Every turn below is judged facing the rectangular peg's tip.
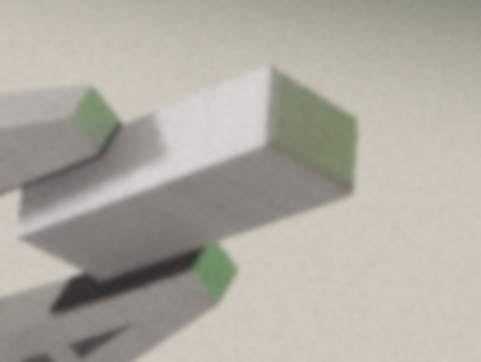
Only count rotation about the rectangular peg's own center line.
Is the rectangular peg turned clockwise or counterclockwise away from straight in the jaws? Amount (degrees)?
26.2 deg counterclockwise
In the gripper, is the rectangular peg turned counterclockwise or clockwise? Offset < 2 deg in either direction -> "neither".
counterclockwise
